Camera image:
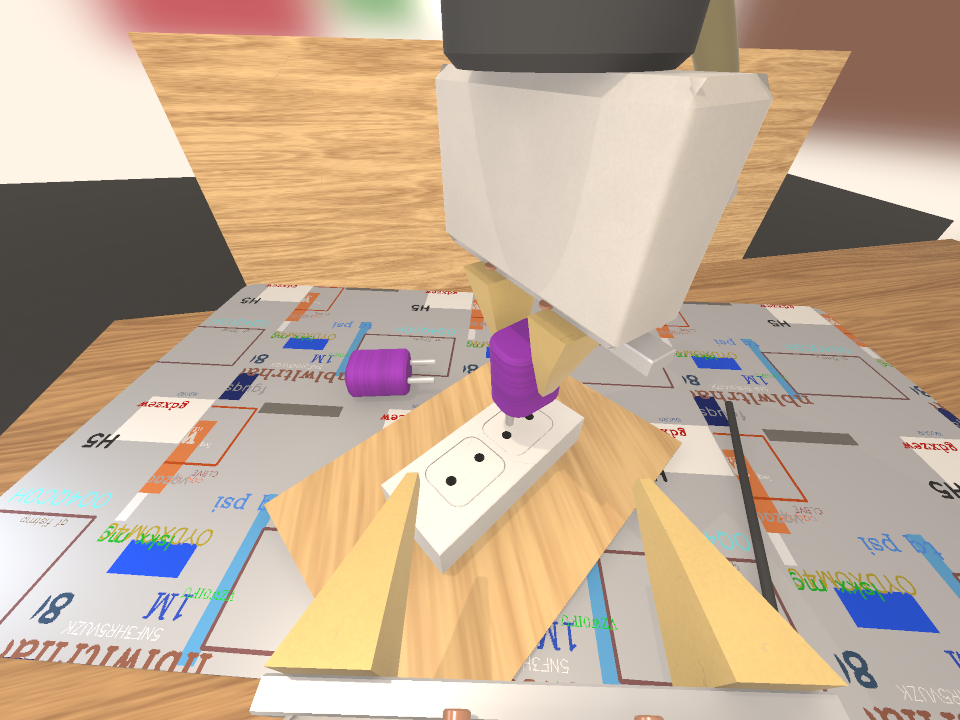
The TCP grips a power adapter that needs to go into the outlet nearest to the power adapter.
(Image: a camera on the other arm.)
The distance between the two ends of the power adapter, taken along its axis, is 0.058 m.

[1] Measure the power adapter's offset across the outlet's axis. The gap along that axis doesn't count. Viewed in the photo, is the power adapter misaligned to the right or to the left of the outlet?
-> Right
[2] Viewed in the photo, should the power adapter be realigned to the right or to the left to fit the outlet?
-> Left
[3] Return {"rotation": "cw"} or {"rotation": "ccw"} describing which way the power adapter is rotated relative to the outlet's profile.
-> {"rotation": "cw"}
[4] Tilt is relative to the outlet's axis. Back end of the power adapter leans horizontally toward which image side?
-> Left
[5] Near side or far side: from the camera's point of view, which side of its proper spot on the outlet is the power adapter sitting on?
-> Far side
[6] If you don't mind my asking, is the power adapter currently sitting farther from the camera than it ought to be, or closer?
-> farther
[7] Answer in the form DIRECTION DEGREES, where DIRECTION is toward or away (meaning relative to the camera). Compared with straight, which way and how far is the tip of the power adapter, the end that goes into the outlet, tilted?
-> away 6
